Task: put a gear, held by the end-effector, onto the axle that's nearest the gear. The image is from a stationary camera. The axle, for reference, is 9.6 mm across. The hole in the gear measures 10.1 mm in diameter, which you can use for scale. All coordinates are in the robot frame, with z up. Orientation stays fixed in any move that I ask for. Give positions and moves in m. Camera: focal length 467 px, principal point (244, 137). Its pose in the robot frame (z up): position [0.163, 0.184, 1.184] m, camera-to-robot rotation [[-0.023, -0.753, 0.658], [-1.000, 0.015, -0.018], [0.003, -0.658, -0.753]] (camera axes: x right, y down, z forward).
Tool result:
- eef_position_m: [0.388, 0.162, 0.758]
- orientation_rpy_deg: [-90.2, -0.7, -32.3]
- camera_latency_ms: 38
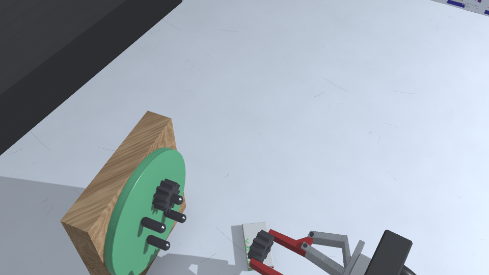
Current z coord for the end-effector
0.758
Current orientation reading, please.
[-90.2, -0.7, -32.3]
